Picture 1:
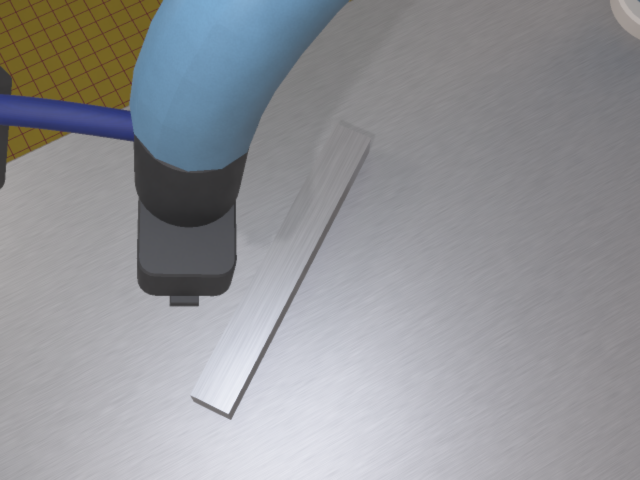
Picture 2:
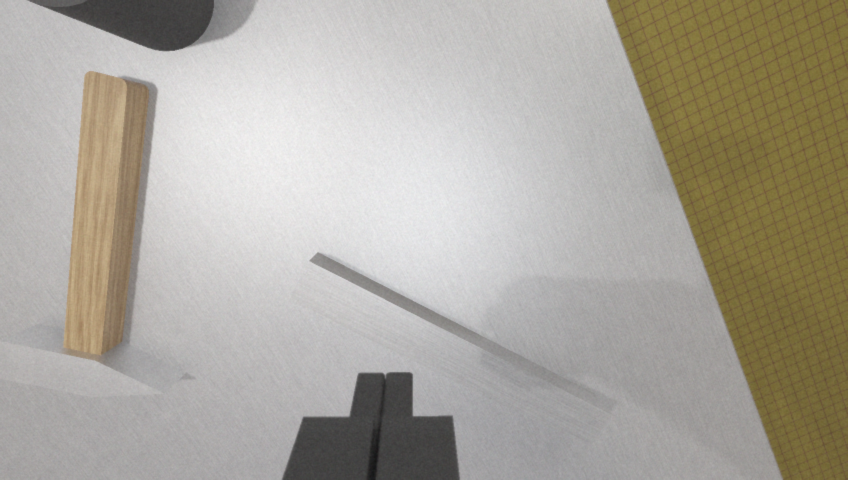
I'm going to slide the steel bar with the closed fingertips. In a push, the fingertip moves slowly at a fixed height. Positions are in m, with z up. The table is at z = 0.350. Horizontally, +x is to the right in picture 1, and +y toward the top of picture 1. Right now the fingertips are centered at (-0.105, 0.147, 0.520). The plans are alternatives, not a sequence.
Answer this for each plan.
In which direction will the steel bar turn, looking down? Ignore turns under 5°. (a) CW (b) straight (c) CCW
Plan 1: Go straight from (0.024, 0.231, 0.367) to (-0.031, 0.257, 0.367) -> c
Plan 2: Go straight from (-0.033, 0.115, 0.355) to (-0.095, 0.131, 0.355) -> a
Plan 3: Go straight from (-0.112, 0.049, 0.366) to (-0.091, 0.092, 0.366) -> b
